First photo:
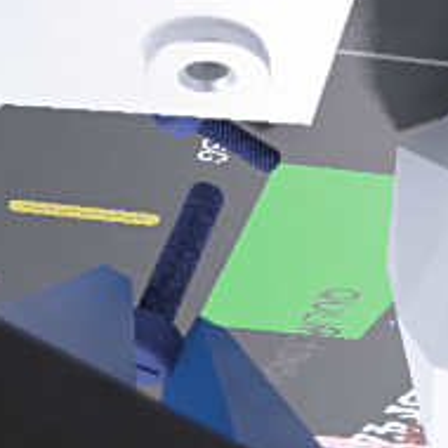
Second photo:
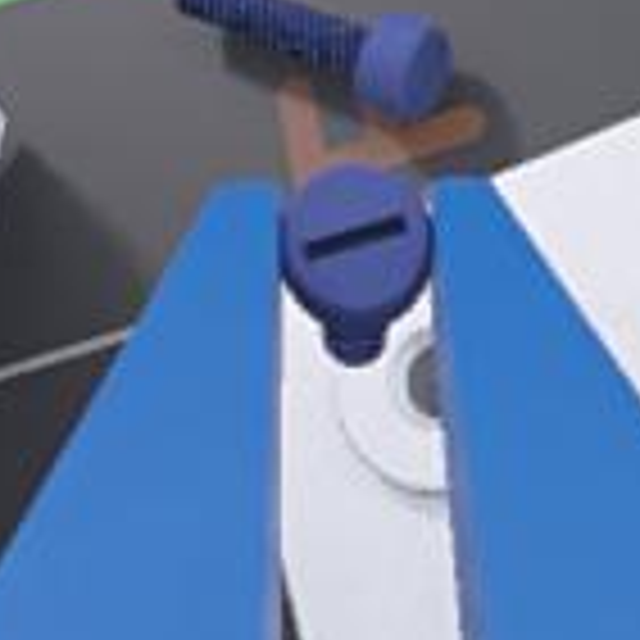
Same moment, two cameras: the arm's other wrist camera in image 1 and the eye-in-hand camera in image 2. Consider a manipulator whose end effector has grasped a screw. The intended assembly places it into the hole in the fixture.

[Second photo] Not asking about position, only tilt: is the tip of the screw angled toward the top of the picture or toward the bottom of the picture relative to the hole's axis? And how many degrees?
Up, 6°
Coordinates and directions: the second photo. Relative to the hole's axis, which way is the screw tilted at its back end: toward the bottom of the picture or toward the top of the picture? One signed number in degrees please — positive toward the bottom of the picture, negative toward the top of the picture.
+6
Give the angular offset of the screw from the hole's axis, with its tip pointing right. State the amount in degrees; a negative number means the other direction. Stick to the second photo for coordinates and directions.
-20
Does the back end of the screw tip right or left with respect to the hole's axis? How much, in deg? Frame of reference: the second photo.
Right, 20°
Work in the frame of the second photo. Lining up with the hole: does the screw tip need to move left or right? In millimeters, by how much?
0.0 mm
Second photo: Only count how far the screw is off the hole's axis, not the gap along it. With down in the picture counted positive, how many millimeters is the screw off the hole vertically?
2.2 mm
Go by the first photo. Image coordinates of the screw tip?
[207, 193]
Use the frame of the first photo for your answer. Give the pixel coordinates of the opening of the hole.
[207, 77]
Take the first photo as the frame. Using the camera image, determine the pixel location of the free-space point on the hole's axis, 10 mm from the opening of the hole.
[204, 139]
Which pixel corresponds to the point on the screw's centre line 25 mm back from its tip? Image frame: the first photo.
[142, 344]
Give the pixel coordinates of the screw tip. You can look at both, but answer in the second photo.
[354, 334]
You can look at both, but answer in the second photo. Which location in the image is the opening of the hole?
[437, 376]
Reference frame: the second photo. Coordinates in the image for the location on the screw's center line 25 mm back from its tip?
[355, 249]
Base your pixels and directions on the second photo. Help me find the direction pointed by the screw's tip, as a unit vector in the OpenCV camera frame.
[0.03, 0.41, 0.91]
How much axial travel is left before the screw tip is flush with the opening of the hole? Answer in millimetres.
19.2 mm
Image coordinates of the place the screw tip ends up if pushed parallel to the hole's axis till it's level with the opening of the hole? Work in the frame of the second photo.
[438, 404]
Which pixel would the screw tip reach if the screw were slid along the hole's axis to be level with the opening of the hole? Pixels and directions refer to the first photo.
[212, 69]
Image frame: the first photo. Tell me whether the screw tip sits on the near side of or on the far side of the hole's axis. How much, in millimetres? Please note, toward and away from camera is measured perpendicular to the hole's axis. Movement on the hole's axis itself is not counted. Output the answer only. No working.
Near side, 2.1 mm
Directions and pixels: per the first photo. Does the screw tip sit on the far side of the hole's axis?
No
